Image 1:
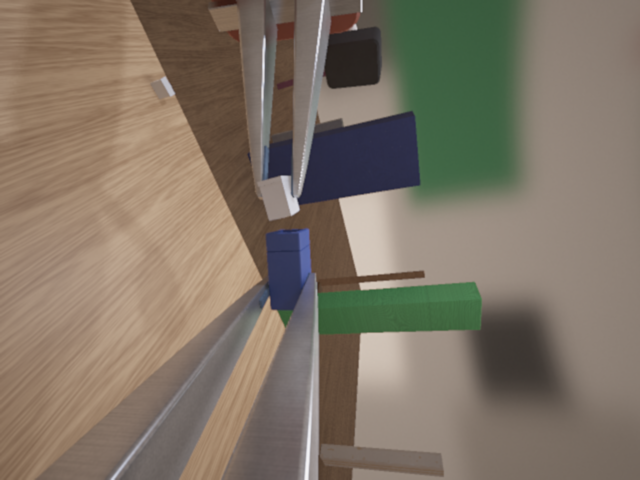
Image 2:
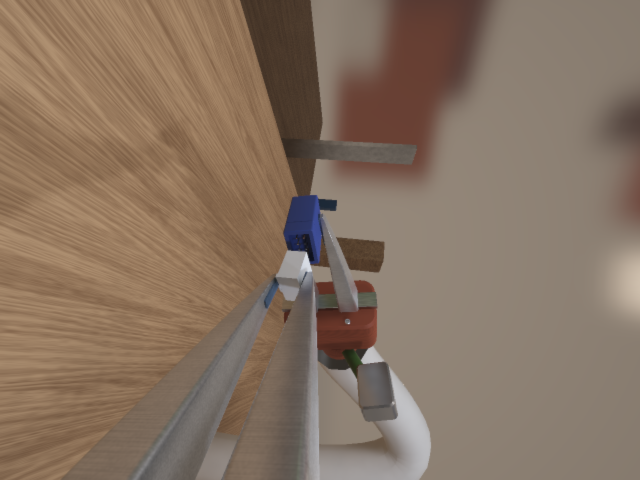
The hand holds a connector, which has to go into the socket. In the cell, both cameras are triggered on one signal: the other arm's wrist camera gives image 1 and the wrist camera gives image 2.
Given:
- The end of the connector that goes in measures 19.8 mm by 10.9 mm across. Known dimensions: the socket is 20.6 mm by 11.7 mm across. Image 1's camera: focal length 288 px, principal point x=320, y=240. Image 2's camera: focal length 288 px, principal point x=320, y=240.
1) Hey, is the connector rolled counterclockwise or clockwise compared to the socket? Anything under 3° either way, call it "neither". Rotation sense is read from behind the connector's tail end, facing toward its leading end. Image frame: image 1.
neither
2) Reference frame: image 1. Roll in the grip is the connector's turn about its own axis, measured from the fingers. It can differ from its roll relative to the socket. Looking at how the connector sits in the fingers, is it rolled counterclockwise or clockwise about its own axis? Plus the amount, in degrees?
Counterclockwise, 0.6°
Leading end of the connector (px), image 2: x=300, y=262
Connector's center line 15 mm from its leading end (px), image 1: x=277, y=185
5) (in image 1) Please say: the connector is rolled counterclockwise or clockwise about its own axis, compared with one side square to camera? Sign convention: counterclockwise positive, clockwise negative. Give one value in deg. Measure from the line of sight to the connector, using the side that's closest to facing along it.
-15.0
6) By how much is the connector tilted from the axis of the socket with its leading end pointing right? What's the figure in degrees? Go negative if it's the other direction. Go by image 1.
11.8
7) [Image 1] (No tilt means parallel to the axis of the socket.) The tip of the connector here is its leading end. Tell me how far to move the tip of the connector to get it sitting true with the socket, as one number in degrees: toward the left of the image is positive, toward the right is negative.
11.8°
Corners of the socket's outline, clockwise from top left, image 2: x=288, y=235, x=308, y=233, x=314, y=261, x=295, y=262
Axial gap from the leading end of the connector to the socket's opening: 7.9 mm
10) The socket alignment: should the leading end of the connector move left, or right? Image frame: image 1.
Right
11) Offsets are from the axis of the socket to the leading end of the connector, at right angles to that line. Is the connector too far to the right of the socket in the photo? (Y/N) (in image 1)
N
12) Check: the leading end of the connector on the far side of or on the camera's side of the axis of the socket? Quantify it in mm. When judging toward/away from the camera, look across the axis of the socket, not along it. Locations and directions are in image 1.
Camera's side, 3.1 mm
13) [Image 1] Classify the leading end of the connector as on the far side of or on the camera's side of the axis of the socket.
Camera's side
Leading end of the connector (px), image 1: x=285, y=215
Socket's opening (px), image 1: x=288, y=230
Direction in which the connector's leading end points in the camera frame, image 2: [0.22, -0.72, 0.65]
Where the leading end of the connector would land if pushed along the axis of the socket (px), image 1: x=286, y=231
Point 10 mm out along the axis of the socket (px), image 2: x=299, y=260
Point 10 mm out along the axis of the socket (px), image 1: x=287, y=211
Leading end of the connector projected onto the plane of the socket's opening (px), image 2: x=302, y=253
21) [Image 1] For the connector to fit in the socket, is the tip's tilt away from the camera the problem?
Yes
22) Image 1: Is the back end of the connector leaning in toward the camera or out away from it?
toward
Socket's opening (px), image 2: x=301, y=248
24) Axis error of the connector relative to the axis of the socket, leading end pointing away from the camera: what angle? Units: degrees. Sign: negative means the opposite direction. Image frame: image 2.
-9.4
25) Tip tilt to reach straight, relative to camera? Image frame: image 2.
9.4° away from the camera.
